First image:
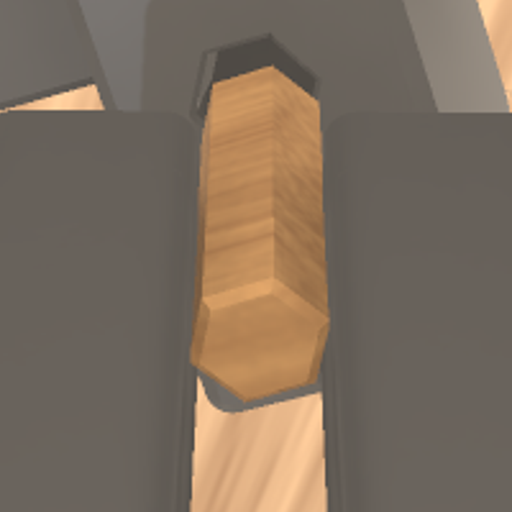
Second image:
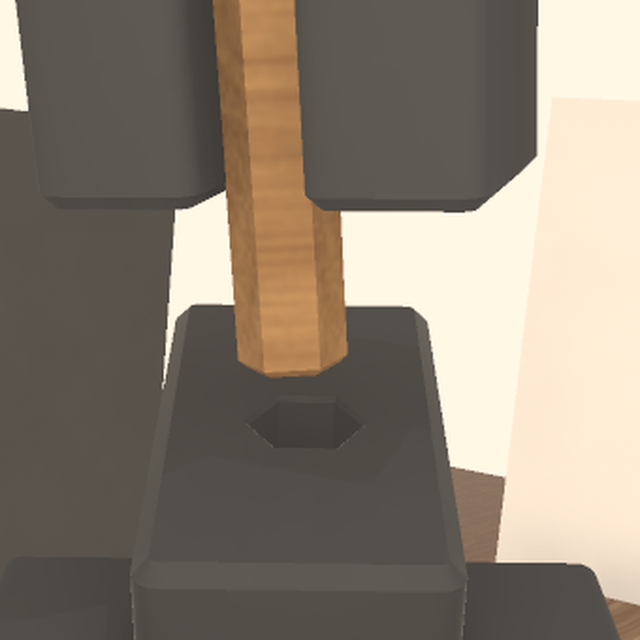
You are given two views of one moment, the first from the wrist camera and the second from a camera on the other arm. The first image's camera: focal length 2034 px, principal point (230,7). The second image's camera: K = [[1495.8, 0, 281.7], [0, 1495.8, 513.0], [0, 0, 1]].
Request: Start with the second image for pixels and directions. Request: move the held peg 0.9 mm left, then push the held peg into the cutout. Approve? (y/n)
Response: No. That move goes the wrong way. Tilt the held peg's back end 4 deg right and 10 deg toward the camera, pivoting on its tip. Shift the held peg 0.9 mm right. Then push it straight in.
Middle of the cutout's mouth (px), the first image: (254,98)
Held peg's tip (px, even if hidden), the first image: (260,116)
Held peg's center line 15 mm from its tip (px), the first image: (259,240)
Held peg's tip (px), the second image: (293,364)
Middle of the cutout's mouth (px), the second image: (305,421)
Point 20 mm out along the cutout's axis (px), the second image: (309,146)
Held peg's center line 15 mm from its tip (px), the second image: (280,145)
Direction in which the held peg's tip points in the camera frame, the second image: [0.06, 0.92, 0.38]
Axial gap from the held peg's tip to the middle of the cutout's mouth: 4.5 mm
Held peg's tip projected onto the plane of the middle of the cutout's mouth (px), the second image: (292,421)
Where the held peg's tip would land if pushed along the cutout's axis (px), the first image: (268,94)
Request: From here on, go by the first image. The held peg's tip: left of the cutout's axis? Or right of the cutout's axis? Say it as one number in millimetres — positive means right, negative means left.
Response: 0.7
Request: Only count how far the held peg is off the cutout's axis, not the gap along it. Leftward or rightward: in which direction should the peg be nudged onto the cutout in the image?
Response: Leftward
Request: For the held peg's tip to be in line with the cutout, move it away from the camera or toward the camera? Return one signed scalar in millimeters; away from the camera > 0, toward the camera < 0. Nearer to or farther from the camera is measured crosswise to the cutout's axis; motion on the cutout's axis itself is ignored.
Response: 0.6
